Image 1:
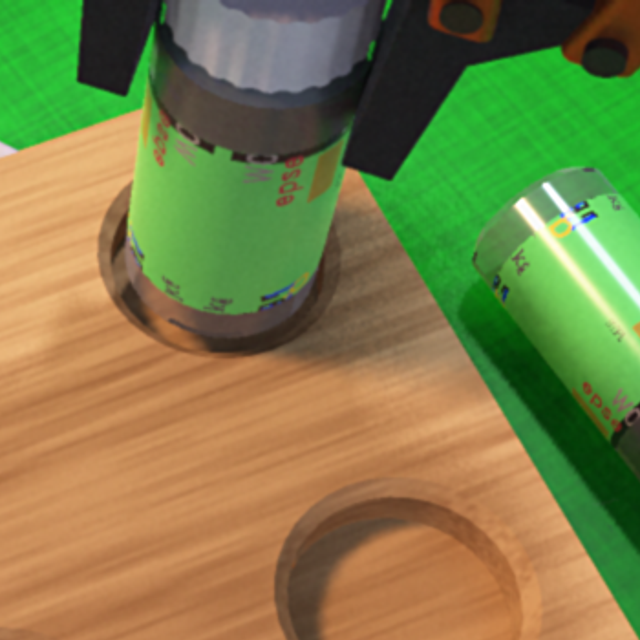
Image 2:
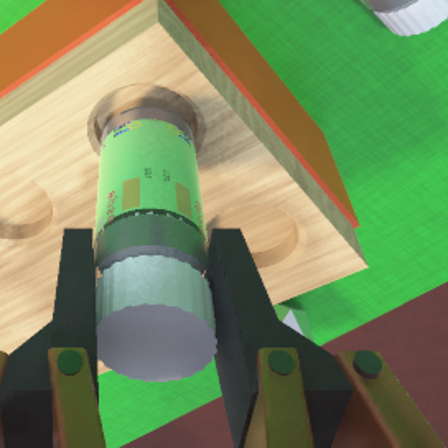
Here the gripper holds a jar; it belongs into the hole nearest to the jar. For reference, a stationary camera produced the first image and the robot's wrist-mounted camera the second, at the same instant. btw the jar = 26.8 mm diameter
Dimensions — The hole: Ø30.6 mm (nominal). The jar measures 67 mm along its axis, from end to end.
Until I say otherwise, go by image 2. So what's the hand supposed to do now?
Shift the jar 2.4 mm closer to the camera. Then push it straight in.
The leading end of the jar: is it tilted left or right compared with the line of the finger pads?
Right
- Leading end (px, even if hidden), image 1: (218, 264)
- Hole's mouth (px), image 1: (218, 252)
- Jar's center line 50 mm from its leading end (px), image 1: (266, 33)
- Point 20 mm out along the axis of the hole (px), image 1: (233, 171)
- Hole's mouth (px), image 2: (145, 131)
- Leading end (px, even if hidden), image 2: (147, 139)
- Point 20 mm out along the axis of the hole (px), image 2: (146, 178)
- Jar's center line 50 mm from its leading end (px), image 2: (151, 277)
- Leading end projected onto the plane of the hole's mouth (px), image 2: (147, 137)
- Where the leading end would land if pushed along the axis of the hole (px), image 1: (218, 267)
